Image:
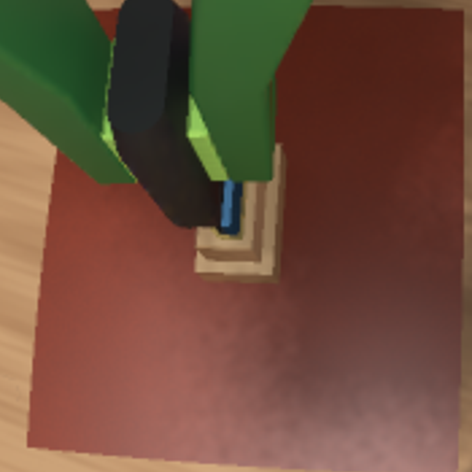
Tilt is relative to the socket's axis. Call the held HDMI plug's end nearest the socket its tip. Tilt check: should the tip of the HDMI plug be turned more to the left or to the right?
right
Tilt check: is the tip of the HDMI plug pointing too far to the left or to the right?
left
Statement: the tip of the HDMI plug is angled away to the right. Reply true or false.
false
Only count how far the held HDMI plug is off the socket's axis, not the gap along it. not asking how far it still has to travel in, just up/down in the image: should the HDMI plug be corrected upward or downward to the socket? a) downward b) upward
b
